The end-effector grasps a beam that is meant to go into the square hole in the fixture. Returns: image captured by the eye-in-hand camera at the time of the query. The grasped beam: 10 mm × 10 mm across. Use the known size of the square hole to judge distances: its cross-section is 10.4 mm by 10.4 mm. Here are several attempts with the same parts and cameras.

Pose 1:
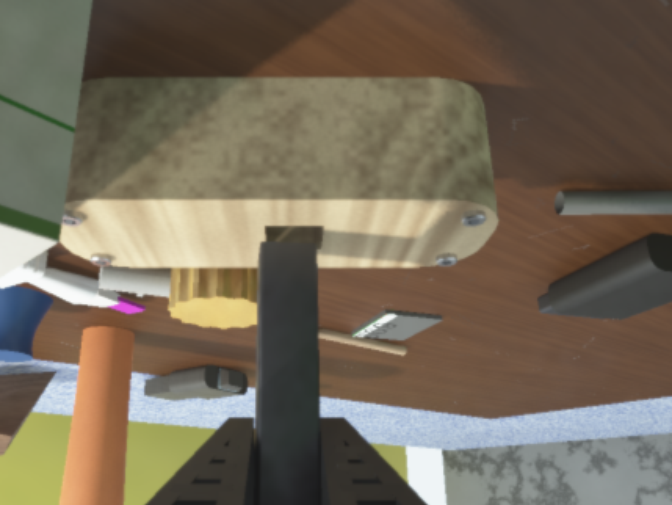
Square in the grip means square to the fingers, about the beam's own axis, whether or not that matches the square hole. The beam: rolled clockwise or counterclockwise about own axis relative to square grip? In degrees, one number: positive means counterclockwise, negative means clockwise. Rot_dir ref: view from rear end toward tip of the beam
-5

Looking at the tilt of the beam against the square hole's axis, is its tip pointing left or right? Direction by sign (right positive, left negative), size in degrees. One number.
0

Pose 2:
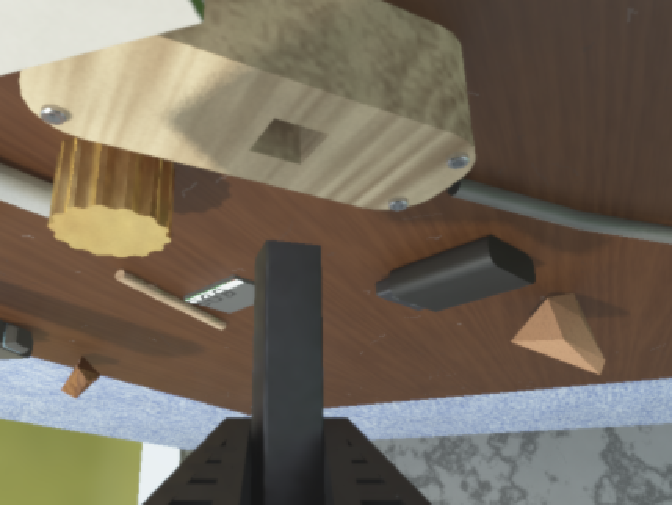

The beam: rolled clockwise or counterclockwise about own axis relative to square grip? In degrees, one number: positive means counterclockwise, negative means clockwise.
-15

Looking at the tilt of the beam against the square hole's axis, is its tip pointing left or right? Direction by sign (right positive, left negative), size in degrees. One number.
1

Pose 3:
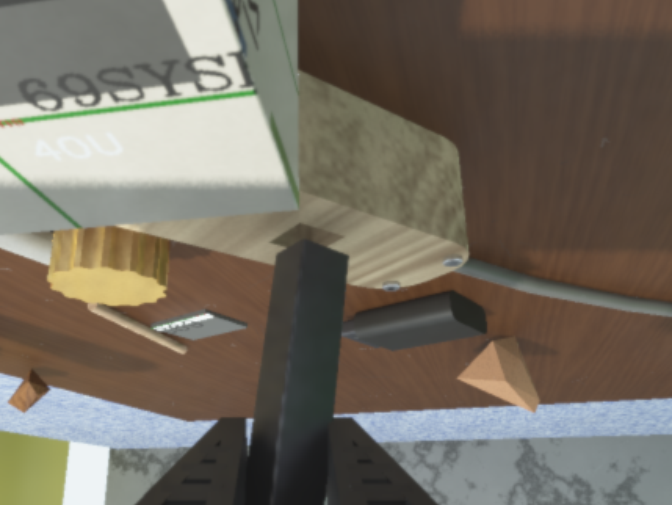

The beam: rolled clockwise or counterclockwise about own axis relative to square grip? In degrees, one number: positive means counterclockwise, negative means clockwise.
-31

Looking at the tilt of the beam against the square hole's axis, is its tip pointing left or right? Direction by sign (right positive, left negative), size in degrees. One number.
7

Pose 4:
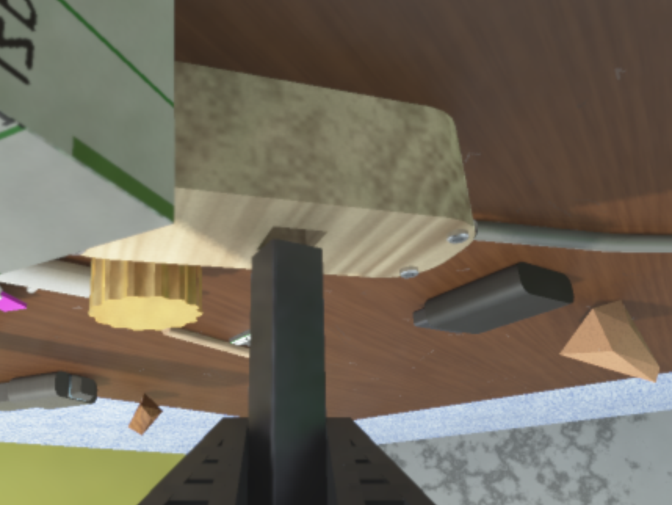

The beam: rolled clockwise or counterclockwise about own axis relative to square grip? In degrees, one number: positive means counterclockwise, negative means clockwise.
-27

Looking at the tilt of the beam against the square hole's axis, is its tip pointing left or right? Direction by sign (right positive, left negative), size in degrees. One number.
4

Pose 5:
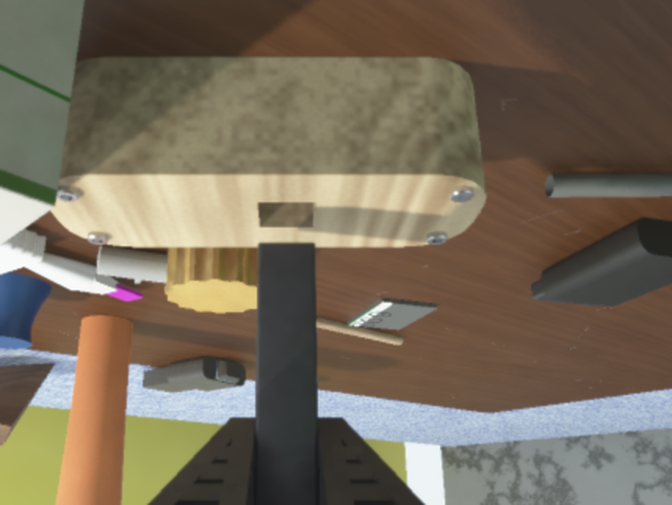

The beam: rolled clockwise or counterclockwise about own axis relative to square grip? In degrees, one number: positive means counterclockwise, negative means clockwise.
0

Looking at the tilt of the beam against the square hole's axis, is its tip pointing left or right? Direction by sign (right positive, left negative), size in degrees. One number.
0

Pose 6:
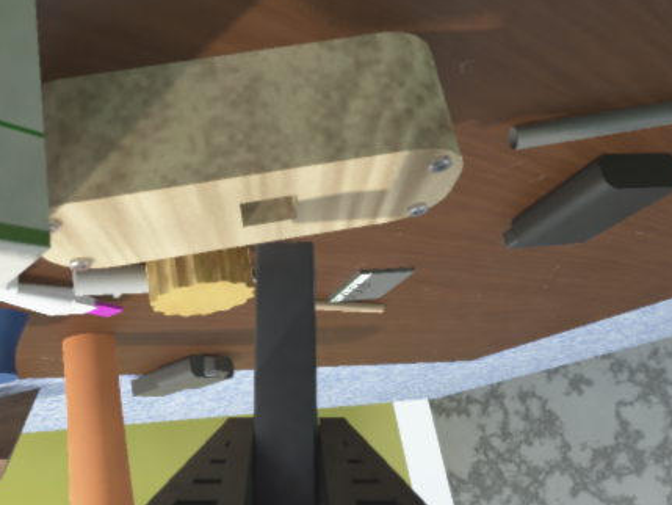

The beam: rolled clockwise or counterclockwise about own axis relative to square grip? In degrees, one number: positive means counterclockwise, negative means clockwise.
4

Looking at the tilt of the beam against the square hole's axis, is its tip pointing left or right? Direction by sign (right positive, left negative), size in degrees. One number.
10

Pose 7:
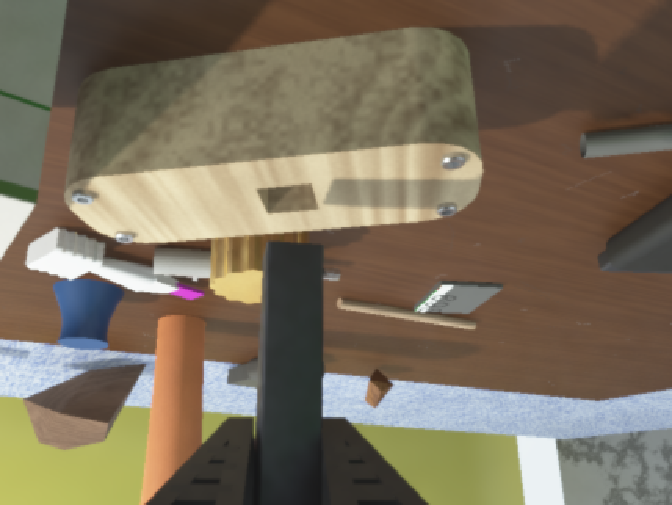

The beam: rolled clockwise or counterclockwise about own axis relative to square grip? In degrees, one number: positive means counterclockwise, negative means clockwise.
-7

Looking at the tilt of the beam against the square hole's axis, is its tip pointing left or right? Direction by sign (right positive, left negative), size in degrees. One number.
2
